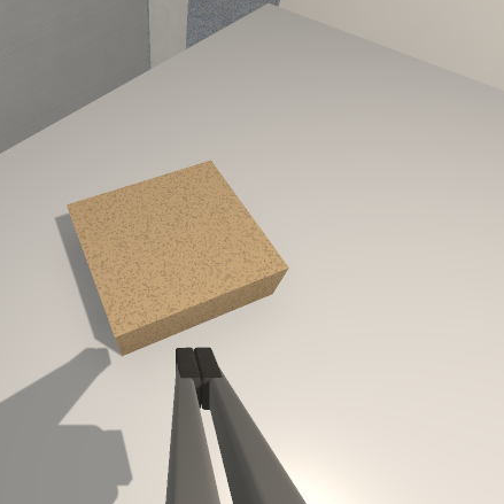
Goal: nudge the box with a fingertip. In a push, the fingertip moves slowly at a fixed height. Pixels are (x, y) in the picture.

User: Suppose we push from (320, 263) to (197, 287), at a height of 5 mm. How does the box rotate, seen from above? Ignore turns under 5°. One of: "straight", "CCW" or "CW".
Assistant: CW
